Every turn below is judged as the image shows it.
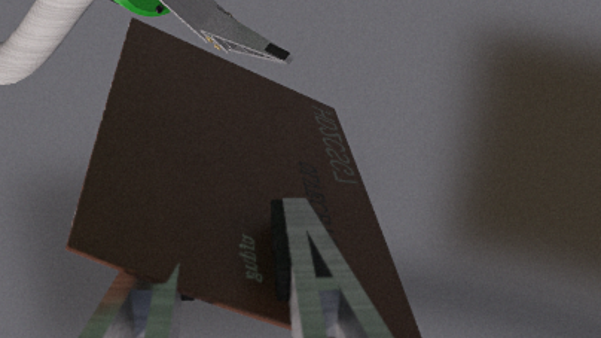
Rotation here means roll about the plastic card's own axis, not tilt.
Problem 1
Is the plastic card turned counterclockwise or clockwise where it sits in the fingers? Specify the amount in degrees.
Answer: 27° clockwise
